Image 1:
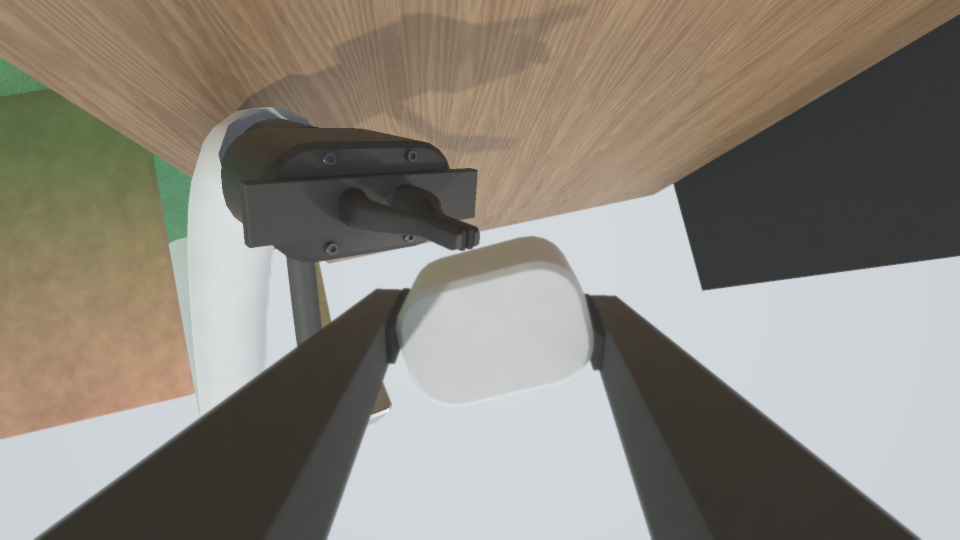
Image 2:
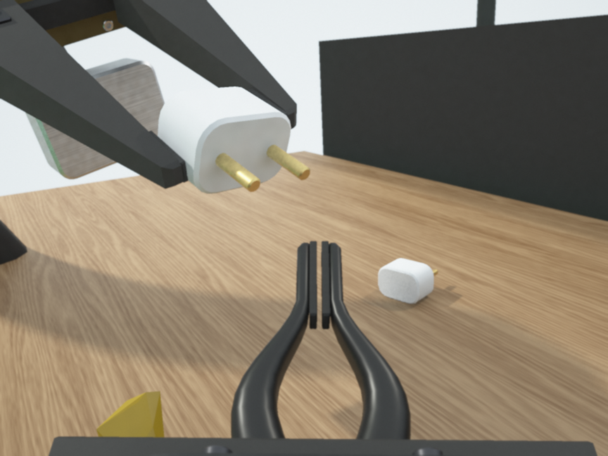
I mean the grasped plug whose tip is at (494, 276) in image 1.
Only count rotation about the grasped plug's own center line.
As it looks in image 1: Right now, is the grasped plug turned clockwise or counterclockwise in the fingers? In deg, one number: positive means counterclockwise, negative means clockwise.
+16

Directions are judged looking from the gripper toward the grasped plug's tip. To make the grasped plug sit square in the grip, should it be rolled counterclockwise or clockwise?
clockwise
